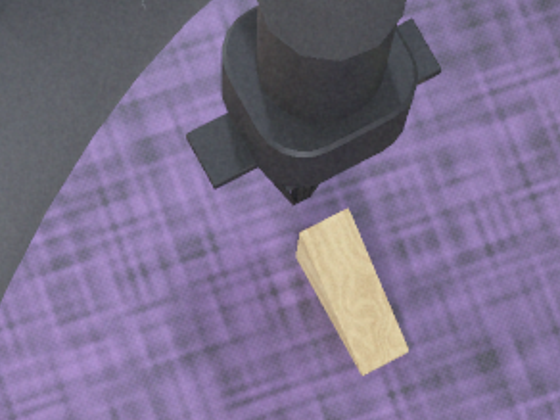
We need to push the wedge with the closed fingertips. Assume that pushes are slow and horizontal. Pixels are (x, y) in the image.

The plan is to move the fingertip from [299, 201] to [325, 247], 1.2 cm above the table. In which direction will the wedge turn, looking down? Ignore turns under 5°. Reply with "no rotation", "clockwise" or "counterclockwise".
no rotation
